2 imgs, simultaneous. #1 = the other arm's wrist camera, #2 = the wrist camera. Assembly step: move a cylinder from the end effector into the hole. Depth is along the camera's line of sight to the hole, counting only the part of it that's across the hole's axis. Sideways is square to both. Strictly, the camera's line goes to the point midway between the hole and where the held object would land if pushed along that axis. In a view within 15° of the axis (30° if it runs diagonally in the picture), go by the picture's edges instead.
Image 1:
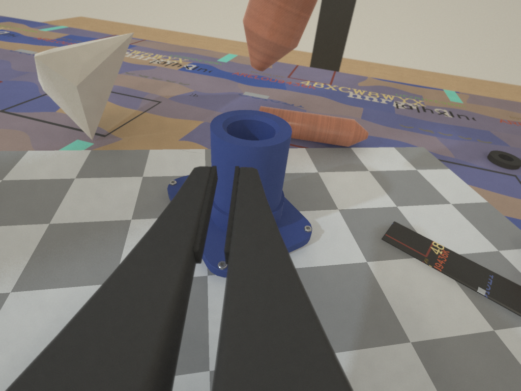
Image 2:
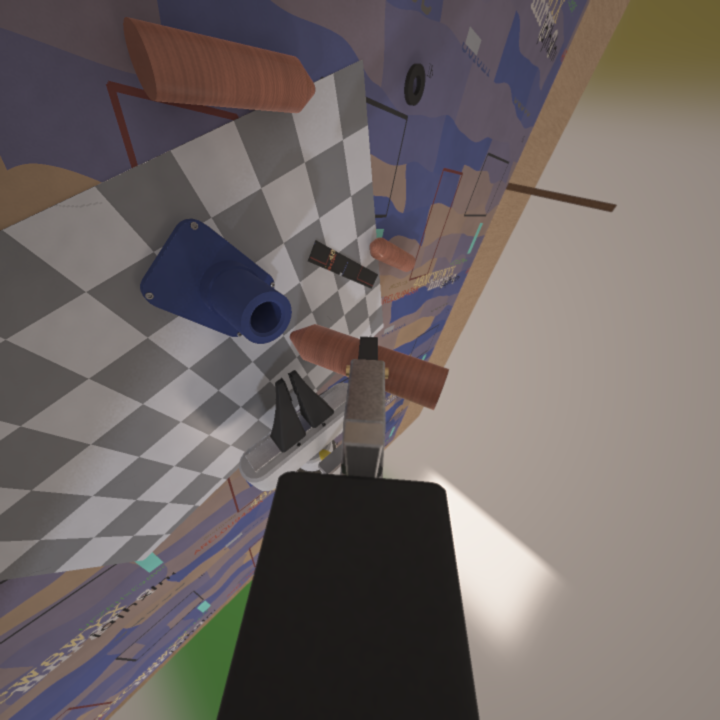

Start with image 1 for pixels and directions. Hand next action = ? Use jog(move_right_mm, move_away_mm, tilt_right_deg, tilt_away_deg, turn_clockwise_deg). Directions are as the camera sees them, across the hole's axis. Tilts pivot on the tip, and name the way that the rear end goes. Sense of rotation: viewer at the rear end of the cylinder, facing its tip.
jog(-0.9, -0.9, -17, 1, 0)
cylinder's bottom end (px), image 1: (257, 68)
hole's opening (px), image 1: (251, 126)
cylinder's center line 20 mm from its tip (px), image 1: (276, 17)
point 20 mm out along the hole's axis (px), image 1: (254, 84)
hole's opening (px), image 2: (268, 319)
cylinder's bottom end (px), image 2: (292, 335)
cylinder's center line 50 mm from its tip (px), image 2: (362, 361)
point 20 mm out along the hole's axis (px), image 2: (285, 332)
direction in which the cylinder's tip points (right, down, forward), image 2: [-0.90, -0.34, 0.29]
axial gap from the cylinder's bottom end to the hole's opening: 26.6 mm
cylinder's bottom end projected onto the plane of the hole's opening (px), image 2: (268, 317)
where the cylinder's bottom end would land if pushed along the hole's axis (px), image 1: (253, 125)
